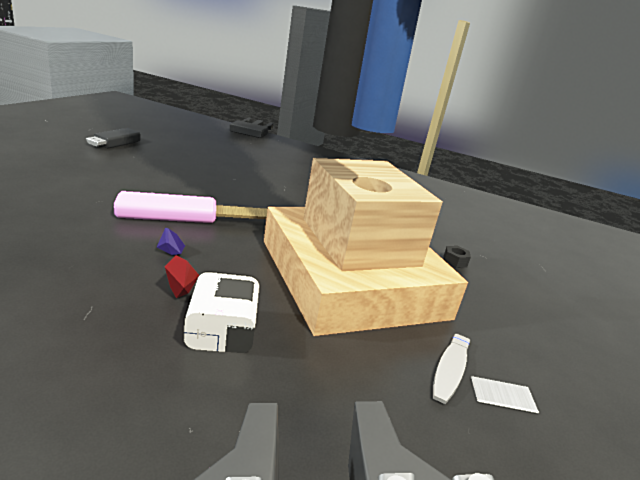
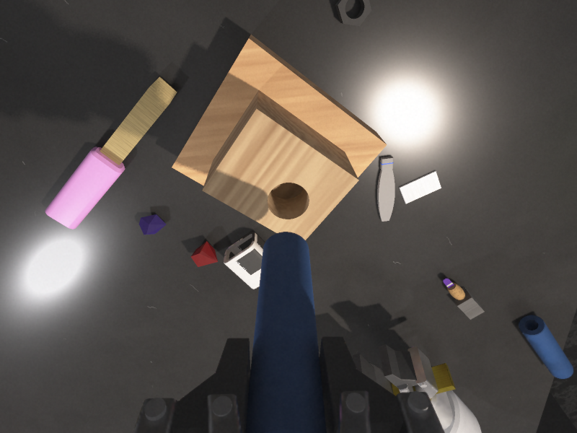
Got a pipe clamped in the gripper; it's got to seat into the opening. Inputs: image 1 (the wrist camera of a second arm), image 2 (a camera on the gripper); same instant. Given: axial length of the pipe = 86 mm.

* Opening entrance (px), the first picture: (372, 184)
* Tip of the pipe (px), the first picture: (372, 127)
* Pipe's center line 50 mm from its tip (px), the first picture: (394, 14)
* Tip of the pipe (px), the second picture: (285, 251)
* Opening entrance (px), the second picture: (288, 201)
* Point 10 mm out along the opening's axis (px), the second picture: (289, 211)
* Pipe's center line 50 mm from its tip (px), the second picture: (285, 337)
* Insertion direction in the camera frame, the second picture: [-0.05, -0.52, 0.85]
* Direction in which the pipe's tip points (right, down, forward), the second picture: [0.00, -0.49, 0.87]
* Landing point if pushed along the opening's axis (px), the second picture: (283, 216)
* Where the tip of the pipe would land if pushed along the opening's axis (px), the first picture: (360, 186)

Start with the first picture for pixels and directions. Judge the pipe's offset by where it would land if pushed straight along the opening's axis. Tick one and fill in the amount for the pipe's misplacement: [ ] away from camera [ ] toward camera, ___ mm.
Toward camera, 7.1 mm

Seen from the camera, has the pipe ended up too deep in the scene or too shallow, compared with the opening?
Too shallow

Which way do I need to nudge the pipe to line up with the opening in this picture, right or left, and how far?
Right, 5.9 mm

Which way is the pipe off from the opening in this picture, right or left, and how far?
Left, 5.9 mm

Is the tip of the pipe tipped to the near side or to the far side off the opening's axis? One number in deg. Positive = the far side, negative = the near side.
-3

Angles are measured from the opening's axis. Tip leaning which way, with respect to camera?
Toward the camera.

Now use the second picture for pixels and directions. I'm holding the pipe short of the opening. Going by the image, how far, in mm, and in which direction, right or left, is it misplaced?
3.1 mm, left

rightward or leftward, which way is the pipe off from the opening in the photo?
leftward
